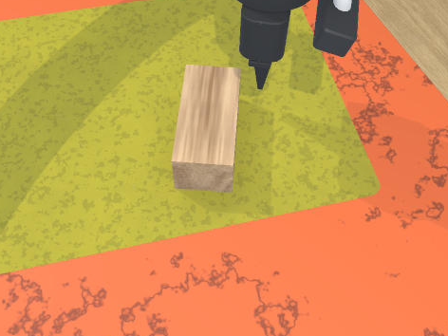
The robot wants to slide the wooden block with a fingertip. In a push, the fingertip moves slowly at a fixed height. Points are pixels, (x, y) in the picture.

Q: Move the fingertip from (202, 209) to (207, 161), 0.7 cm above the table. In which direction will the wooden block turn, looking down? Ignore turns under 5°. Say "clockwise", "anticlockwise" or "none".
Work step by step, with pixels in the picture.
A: In the picture, it goes mostly up.
The center of mass is at (208, 126). Projected to the push's height, it's at (208, 136).
The push's line passes through the center of mass.
Pushing up, through the center of mass, slides it with almost no turn.
Answer: none
